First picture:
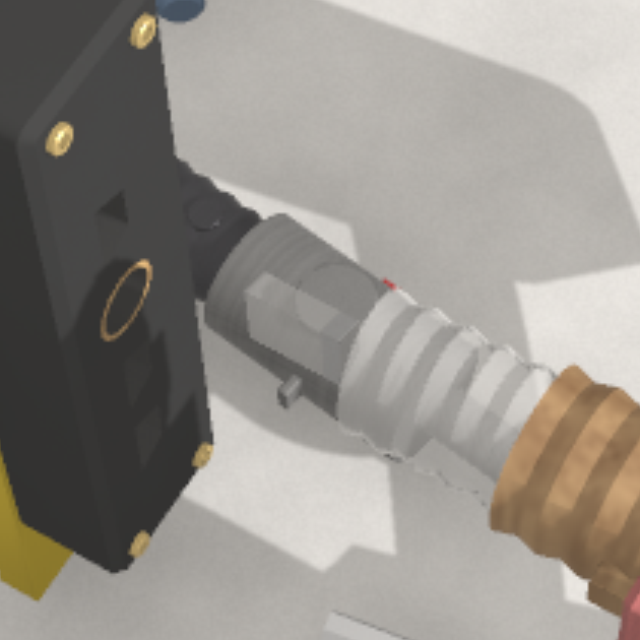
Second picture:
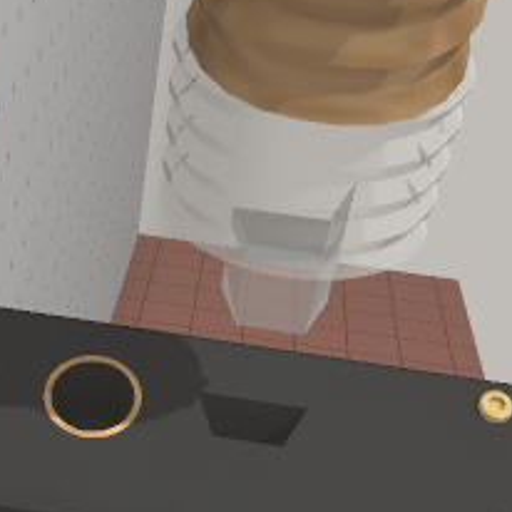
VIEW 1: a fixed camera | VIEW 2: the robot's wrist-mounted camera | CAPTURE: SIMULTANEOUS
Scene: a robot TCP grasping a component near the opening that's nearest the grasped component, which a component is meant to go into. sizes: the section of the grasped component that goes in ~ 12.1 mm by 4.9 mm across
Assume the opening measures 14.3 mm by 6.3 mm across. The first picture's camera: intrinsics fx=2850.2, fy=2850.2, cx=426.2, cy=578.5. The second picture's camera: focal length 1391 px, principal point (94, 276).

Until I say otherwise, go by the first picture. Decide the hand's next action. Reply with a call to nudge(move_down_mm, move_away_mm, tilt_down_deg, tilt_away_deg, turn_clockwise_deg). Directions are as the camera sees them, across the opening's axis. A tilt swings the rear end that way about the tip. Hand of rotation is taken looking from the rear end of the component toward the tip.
nudge(0.0, 0.0, 0, 0, 0)
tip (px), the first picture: (256, 300)
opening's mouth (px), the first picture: (112, 224)
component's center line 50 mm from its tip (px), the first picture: (584, 475)
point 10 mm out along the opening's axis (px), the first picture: (175, 257)
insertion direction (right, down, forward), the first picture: [-0.86, -0.47, 0.21]
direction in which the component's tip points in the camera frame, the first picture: [-0.86, -0.47, 0.21]
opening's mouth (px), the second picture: (250, 420)
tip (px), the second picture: (271, 313)
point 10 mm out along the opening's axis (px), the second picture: (259, 376)
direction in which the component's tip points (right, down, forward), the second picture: [-0.02, 0.62, 0.79]
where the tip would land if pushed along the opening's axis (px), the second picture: (250, 420)
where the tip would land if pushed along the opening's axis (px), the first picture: (112, 224)
